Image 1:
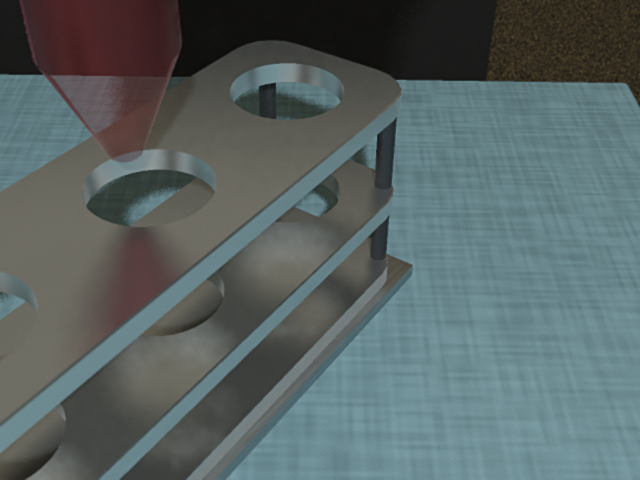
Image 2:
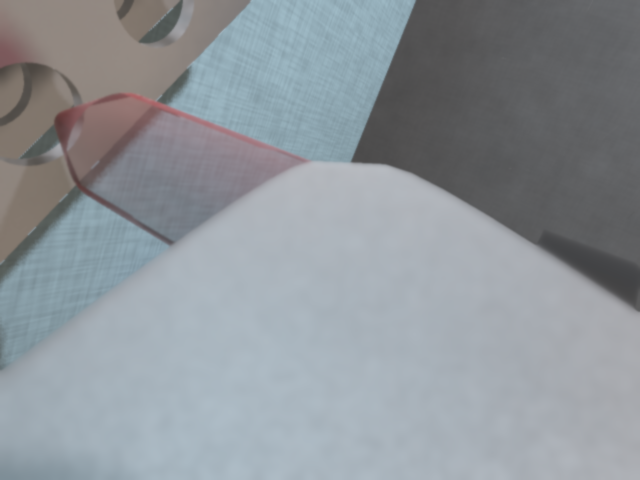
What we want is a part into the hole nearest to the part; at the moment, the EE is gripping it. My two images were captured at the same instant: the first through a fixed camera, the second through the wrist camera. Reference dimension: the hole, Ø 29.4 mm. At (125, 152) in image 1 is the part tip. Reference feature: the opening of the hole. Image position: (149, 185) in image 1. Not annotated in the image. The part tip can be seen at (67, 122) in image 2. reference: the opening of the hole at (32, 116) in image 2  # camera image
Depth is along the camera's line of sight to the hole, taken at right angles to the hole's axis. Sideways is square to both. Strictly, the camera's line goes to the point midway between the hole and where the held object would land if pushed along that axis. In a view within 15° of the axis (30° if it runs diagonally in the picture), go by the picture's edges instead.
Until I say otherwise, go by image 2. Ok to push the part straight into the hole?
Not yet. Tilt the part's rear end 3° down in the image, pivoting on its leading end. Shift the part 3.6 mm down in the image and 2.4 mm closer to the camera. Then push it straight in.
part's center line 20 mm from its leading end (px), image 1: (111, 69)
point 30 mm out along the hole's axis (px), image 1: (133, 62)
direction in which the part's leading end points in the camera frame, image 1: [-0.01, 0.74, 0.67]
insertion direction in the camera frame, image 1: [-0.01, 0.78, 0.62]
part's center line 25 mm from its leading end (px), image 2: (122, 150)
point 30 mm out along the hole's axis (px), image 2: (93, 155)
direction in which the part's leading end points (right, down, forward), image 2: [-0.81, -0.38, 0.45]
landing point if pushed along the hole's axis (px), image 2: (47, 110)
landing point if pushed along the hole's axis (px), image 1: (131, 191)
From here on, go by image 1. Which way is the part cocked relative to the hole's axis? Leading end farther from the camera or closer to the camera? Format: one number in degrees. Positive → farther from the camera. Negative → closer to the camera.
3
